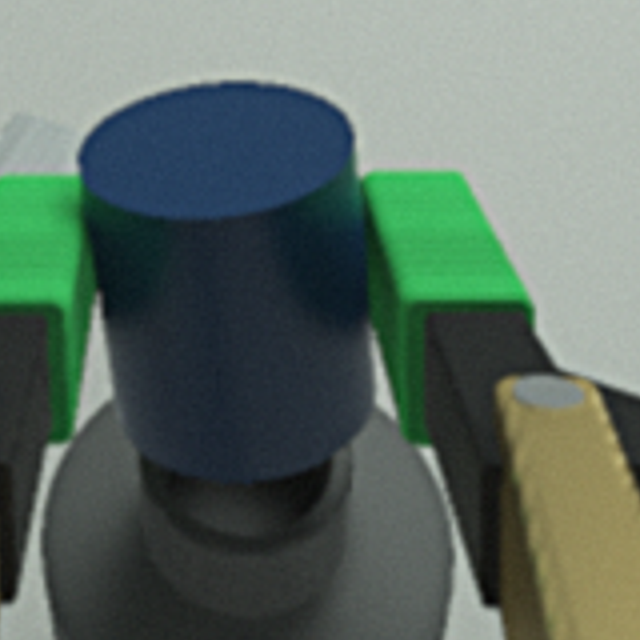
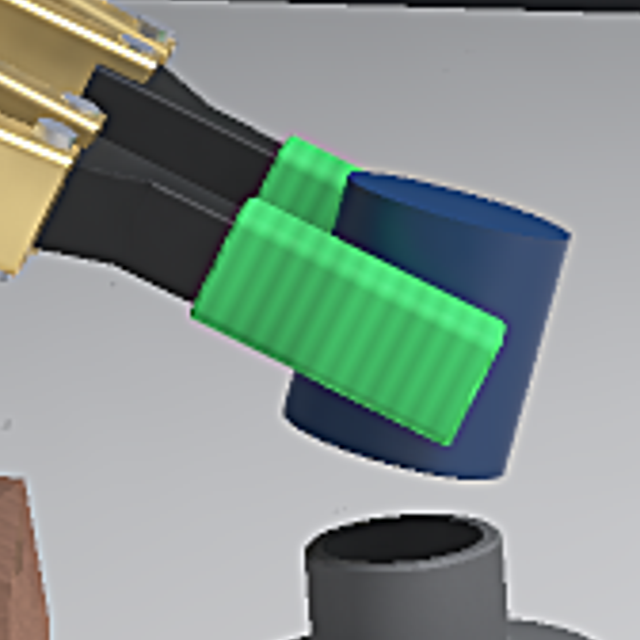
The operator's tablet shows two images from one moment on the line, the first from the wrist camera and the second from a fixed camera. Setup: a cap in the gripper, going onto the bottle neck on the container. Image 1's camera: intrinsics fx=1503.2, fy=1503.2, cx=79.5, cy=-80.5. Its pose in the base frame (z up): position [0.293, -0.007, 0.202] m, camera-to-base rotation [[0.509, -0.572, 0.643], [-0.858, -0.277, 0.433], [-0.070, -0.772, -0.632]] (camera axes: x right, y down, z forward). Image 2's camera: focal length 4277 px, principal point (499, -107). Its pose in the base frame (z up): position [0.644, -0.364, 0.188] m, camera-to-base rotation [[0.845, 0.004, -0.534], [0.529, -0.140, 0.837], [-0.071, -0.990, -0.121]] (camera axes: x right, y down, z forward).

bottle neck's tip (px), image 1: (244, 451)
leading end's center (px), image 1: (244, 392)
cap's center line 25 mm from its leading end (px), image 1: (218, 176)
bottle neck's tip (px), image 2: (402, 540)
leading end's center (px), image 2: (393, 444)
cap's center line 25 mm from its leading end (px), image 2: (451, 235)
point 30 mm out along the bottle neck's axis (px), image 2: (383, 284)
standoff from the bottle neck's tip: 11 mm
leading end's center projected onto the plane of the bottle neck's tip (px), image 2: (400, 540)
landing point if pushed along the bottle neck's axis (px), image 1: (244, 453)

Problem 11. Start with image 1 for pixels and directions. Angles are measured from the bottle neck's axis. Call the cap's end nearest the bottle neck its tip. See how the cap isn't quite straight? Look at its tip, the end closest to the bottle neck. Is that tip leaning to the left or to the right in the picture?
Right

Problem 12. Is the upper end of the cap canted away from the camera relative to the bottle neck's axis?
yes

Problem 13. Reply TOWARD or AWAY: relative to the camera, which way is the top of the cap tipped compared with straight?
AWAY

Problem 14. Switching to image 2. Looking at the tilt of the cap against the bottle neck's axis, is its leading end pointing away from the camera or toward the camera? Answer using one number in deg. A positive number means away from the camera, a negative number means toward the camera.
-3

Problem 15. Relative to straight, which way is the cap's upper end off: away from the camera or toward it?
Its upper end is off away from the camera.

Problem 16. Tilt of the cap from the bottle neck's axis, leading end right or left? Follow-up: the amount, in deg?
left, 20°

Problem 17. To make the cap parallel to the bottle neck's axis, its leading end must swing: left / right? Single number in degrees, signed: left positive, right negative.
-20
